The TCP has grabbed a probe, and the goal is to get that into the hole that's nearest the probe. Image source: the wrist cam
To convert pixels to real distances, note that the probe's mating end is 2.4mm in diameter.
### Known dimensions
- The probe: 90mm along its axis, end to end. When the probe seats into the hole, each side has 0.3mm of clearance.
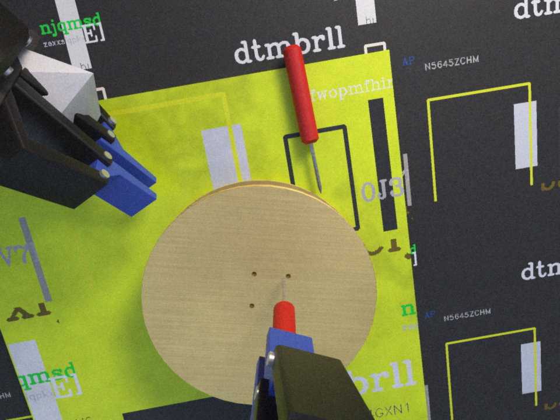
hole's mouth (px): [288, 276]
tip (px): [284, 275]
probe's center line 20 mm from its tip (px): [284, 294]
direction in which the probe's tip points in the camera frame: [0.01, -0.35, 0.94]
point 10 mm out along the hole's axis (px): [289, 282]
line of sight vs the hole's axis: 22°
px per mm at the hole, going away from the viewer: 1.6
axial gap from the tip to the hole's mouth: 2 mm
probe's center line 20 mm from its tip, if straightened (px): [286, 289]
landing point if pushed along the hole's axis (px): [283, 274]

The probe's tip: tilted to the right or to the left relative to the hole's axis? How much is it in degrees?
right, 5°

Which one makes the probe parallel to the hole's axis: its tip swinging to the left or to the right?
left

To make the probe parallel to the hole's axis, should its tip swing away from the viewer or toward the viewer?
away

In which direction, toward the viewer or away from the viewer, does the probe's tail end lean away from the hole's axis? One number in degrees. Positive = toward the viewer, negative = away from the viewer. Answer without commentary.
-8
